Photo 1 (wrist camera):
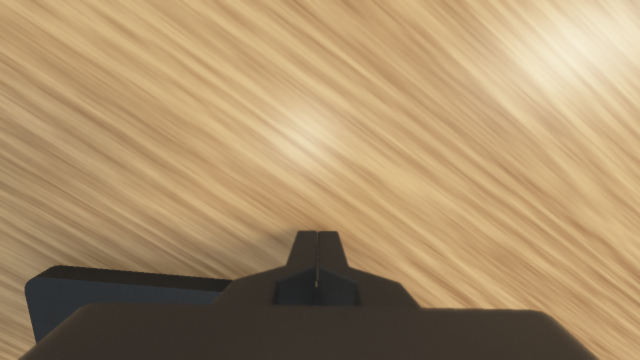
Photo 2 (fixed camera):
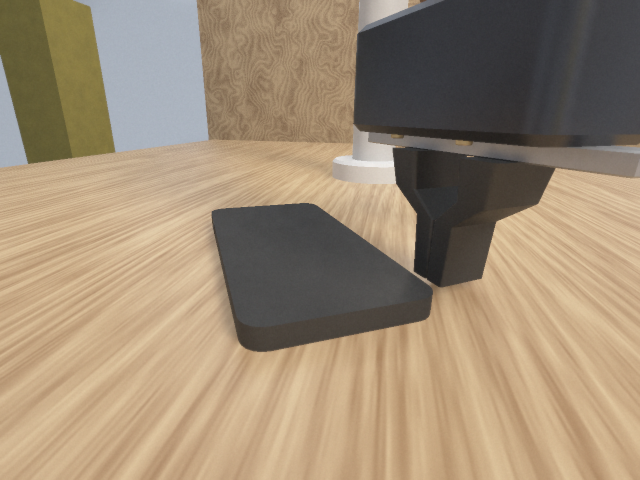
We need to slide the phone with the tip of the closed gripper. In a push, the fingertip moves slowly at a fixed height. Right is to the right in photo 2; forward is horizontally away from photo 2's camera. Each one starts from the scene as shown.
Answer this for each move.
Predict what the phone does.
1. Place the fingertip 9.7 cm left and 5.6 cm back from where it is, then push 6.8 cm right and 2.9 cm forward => It slides, and turns counterclockwise by about 35° (seen from above).
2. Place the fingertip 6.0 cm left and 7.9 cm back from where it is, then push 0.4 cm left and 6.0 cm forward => It slides along with almost no turn.
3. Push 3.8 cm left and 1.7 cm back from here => It slides, and turns clockwise by about 20° (seen from above).
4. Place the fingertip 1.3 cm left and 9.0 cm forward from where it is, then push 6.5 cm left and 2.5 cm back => It slides, and turns counterclockwise by about 25° (seen from above).
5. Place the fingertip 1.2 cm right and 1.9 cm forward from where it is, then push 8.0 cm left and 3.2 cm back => It slides, and turns clockwise by about 40° (seen from above).
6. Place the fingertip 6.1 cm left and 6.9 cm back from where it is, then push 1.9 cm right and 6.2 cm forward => It slides, and turns counterclockwise by about 15° (seen from above).
